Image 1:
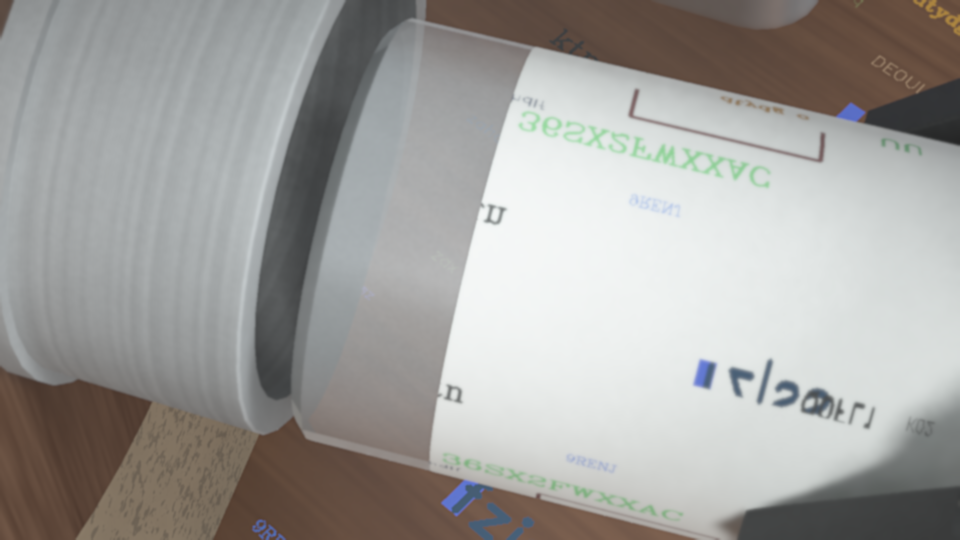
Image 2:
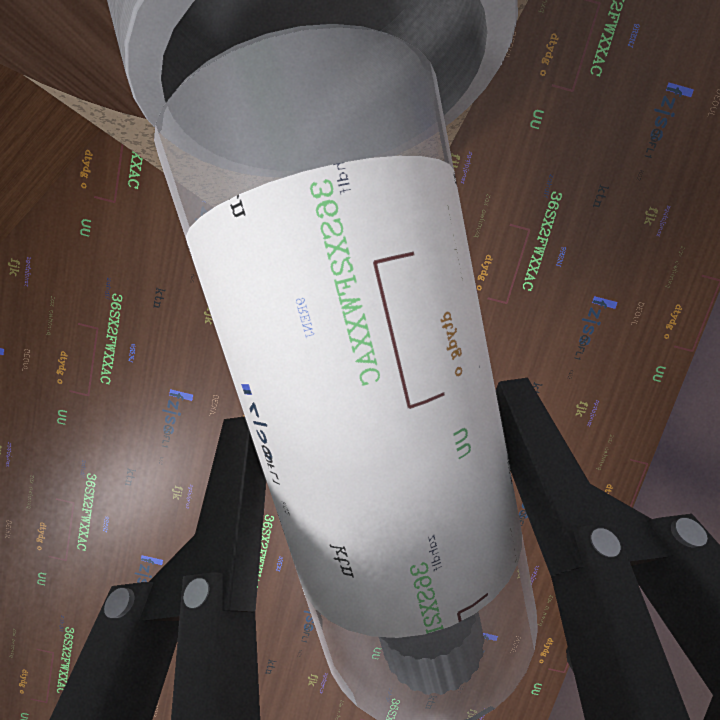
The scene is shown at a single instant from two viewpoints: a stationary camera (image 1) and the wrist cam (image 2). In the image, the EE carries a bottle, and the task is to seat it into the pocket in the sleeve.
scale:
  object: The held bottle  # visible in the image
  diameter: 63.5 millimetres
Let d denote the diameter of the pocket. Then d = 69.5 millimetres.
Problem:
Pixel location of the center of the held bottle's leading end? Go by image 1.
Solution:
[351, 227]
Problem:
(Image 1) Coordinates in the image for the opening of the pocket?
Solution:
[342, 177]
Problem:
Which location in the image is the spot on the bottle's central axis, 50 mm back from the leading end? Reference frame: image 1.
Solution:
[682, 308]
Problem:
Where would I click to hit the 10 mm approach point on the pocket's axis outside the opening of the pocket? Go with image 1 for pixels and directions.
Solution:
[405, 195]
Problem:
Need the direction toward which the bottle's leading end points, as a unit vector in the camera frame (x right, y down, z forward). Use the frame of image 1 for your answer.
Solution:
[-0.97, -0.24, 0.08]
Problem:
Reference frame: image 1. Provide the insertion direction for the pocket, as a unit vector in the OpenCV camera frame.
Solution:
[-0.95, -0.27, 0.14]
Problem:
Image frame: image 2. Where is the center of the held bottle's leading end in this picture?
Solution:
[300, 130]
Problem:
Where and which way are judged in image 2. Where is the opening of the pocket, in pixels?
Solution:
[329, 103]
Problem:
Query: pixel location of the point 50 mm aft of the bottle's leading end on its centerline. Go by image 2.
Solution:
[353, 334]
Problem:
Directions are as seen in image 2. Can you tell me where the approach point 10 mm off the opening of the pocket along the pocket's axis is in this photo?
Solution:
[337, 148]
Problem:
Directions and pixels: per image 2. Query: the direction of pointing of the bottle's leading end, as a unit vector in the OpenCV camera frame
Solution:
[-0.25, -0.95, -0.18]
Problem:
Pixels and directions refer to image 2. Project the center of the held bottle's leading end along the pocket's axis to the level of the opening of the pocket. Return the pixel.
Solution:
[296, 111]
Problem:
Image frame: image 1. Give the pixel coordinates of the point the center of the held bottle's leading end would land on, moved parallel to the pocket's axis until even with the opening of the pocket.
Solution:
[323, 219]
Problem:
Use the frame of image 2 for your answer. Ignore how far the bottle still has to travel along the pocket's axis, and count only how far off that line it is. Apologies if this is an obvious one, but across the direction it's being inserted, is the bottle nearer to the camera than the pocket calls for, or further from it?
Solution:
further
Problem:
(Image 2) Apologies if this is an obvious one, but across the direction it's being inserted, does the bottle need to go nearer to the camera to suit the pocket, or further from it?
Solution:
nearer
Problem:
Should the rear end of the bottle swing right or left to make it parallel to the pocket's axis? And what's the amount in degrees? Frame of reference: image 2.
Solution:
Left, 4°
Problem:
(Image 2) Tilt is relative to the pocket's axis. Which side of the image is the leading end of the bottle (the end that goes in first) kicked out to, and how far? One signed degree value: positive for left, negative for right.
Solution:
4°
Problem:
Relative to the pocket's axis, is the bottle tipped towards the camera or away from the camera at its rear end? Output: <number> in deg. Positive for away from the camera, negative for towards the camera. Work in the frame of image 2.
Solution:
2
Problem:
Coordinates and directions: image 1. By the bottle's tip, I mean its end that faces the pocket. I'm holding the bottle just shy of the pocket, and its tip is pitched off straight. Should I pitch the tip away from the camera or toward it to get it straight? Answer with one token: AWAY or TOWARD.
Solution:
AWAY
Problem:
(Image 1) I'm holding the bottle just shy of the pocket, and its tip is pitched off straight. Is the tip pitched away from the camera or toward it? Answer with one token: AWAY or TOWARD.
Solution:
TOWARD
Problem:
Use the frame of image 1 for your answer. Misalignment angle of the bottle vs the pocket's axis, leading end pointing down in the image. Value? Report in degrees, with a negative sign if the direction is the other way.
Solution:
2
